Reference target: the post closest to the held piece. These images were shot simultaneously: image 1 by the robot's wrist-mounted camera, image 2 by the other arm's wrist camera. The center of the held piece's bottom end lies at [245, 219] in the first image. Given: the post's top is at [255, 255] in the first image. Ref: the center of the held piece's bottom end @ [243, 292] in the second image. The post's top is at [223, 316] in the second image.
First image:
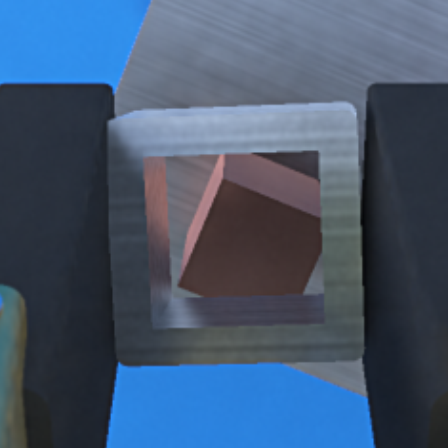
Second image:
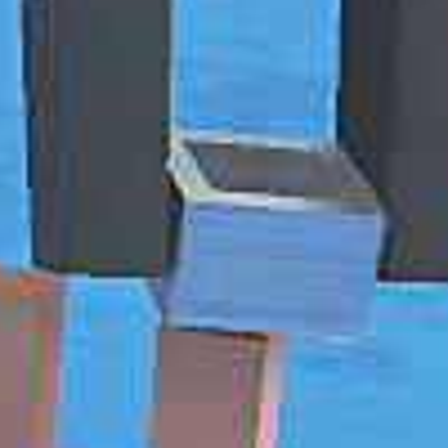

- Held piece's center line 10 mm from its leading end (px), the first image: [237, 235]
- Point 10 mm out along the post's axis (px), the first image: [256, 280]
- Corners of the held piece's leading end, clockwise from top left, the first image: [127, 110], [355, 101], [362, 326], [140, 332]
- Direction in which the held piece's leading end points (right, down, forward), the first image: [0.08, -0.14, 0.99]
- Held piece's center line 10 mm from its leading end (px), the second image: [260, 198]
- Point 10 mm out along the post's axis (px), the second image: [232, 222]
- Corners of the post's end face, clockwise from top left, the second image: [182, 291], [288, 307], [266, 342], [157, 325]
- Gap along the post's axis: 4.1 mm
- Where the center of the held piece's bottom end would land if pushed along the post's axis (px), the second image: [239, 331]
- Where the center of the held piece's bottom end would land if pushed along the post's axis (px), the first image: [245, 210]

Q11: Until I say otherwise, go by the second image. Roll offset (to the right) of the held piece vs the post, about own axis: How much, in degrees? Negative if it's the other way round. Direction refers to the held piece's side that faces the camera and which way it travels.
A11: 25

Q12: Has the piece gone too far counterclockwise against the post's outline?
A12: Yes

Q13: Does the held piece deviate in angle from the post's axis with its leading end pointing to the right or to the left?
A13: Left

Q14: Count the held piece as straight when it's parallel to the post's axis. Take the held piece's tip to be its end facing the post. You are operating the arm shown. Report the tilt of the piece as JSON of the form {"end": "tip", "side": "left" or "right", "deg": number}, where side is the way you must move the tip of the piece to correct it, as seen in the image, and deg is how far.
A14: {"end": "tip", "side": "right", "deg": 5}

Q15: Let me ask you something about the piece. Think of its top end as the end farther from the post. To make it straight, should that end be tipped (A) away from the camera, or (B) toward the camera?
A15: A

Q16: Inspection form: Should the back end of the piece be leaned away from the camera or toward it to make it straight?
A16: The back end should be leaned 2° away from the camera.

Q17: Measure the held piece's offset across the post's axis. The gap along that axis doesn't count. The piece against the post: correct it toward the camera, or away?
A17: away

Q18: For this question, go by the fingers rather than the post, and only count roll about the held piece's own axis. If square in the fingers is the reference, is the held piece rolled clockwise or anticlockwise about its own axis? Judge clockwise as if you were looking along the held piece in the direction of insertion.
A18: Anticlockwise
